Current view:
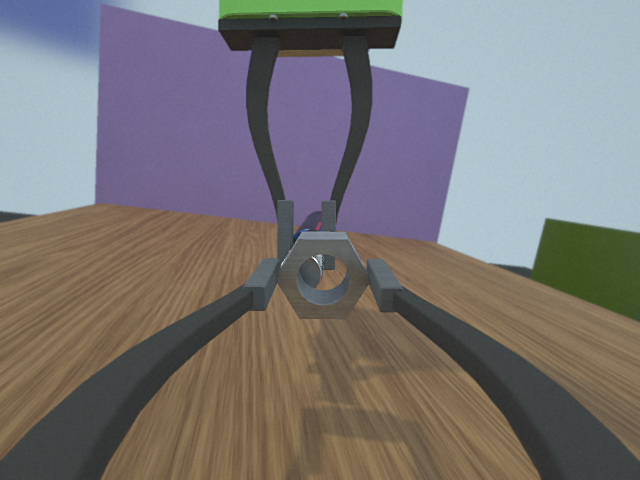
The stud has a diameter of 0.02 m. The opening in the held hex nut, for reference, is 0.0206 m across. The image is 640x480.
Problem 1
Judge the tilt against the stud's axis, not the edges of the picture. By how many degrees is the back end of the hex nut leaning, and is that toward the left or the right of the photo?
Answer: 3°, toward the right.

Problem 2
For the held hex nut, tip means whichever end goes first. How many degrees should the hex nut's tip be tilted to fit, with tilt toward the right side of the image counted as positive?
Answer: 3°

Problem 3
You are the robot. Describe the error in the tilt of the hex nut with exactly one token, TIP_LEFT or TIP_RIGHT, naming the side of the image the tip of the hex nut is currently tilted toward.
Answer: TIP_LEFT

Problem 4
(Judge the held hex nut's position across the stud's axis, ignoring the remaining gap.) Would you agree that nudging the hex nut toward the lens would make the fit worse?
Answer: Yes

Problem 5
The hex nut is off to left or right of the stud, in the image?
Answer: Right

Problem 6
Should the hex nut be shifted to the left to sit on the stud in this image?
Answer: Yes
